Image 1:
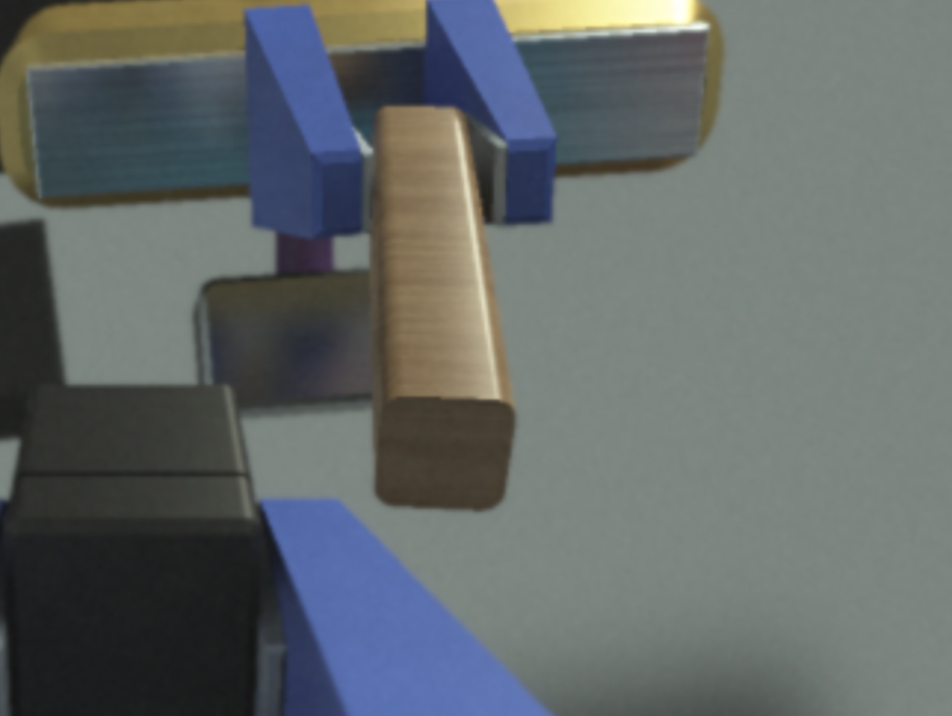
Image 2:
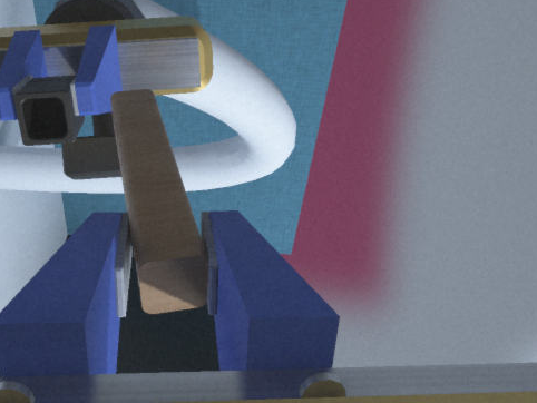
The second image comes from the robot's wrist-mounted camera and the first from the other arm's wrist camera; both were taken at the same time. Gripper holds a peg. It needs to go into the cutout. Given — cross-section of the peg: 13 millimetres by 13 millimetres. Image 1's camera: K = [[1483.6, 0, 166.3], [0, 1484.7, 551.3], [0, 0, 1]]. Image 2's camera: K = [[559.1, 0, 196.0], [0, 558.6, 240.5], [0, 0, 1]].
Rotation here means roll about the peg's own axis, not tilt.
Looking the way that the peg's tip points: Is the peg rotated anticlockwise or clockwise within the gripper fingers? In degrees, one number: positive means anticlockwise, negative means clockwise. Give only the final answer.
2

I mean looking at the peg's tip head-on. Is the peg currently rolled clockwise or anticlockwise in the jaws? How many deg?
2° clockwise

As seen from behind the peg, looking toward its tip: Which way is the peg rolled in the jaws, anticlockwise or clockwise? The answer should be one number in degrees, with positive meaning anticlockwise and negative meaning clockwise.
2

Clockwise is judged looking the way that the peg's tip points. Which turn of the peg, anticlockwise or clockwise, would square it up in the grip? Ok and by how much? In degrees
2° clockwise

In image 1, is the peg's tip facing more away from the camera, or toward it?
toward

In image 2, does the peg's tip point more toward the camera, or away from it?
away
